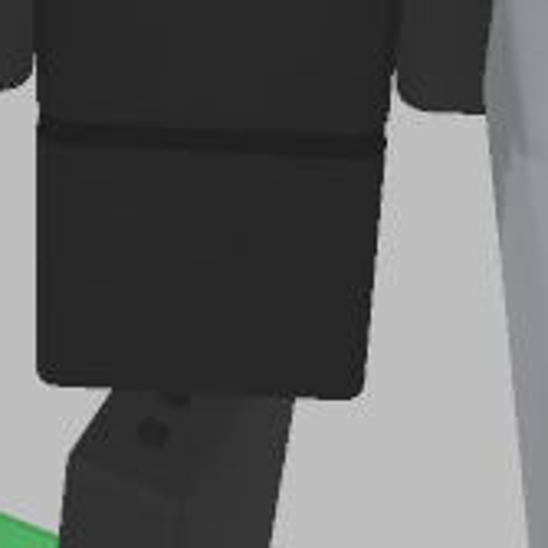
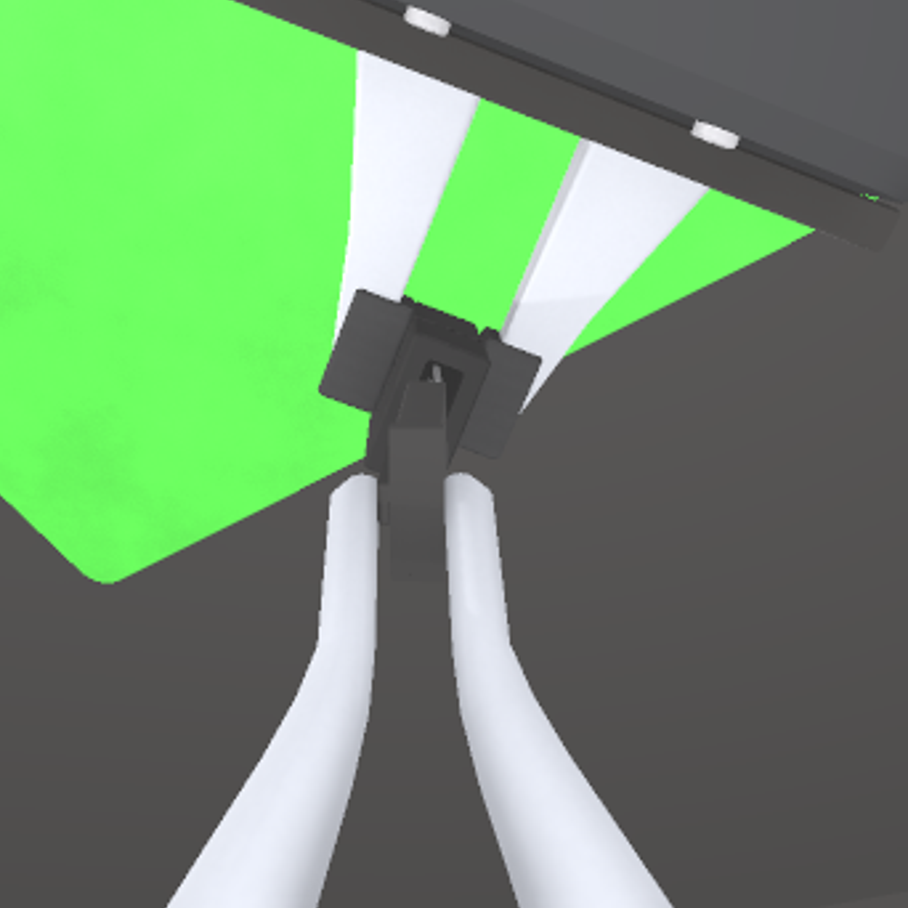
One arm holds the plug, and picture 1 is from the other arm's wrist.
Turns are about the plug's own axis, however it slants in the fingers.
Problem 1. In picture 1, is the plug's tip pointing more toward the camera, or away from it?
Toward
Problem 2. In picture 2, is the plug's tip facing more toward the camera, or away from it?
Away
